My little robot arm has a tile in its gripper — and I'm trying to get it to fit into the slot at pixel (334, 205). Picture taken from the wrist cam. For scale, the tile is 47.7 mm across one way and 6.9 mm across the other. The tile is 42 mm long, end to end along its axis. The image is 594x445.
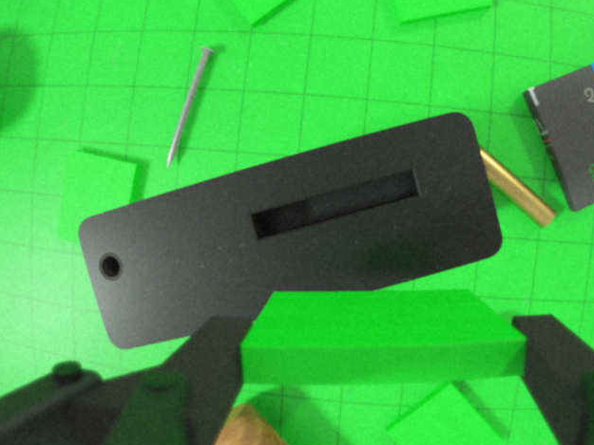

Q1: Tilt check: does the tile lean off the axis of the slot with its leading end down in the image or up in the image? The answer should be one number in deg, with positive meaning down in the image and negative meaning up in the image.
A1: -1

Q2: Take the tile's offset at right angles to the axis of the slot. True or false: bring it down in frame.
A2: False

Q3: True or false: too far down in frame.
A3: True

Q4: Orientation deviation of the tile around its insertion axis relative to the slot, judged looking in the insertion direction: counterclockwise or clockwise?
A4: clockwise

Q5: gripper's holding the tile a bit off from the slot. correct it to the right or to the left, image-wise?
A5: to the left

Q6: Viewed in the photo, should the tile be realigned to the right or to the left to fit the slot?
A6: Left

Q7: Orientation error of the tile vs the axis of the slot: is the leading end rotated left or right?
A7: left

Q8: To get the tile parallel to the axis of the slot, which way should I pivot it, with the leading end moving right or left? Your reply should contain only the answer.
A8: right

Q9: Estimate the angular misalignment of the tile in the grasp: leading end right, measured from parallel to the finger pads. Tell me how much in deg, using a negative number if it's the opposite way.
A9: -3

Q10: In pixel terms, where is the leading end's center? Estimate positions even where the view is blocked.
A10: [372, 304]

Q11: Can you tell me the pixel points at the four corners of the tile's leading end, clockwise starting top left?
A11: [274, 291], [467, 288], [467, 314], [275, 318]

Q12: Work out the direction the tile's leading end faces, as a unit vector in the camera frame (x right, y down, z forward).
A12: [-0.06, -0.04, 1.00]

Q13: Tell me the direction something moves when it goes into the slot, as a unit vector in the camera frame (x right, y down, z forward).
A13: [-0.01, -0.02, 1.00]

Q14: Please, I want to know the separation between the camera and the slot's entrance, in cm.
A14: 14.3 cm

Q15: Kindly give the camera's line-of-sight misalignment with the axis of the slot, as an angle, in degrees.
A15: 4

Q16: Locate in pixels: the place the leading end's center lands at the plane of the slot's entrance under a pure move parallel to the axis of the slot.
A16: [371, 287]
